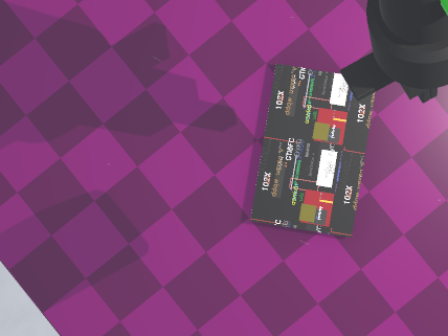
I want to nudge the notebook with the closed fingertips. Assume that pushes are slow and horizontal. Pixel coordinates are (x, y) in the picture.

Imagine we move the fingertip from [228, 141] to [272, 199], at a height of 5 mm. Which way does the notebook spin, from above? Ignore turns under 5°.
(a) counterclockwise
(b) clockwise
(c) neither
a
